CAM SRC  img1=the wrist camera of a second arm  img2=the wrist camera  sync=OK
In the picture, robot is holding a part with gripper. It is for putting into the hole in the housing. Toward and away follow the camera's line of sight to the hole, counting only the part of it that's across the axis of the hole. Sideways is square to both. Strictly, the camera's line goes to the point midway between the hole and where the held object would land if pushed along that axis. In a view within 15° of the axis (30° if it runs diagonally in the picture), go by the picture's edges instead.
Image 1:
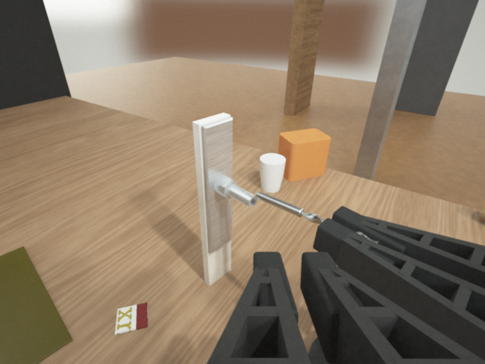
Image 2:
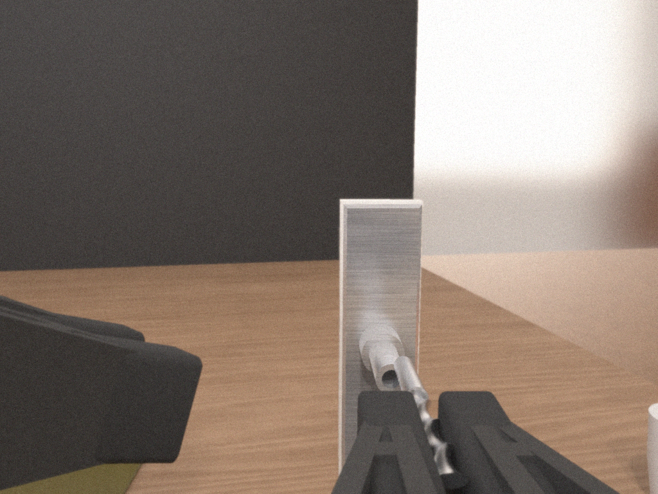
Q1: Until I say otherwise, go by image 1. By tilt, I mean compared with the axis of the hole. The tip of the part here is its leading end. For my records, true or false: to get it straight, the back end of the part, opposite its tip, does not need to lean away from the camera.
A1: False
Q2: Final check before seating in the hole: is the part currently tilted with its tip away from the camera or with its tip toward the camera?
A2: It is tilted with its tip 8° away from the camera.
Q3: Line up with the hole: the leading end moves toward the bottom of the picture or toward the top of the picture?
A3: down
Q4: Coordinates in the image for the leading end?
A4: (258, 195)
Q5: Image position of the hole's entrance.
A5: (253, 201)
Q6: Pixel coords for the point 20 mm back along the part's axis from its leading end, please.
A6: (286, 206)
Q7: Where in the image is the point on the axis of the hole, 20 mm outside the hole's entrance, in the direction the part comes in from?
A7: (281, 217)
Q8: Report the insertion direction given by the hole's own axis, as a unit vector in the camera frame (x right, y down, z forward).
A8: [-0.72, -0.37, 0.58]
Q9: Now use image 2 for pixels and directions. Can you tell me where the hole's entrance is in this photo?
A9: (391, 379)
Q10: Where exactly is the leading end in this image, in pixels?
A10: (403, 365)
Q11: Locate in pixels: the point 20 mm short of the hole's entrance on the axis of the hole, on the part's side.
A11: (403, 416)
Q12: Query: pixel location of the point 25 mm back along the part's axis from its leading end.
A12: (414, 392)
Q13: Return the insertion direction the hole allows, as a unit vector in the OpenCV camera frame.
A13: [-0.02, -0.15, 0.99]
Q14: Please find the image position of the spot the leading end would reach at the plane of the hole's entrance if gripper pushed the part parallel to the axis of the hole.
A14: (402, 362)
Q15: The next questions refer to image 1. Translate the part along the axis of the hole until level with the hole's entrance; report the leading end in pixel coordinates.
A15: (256, 193)
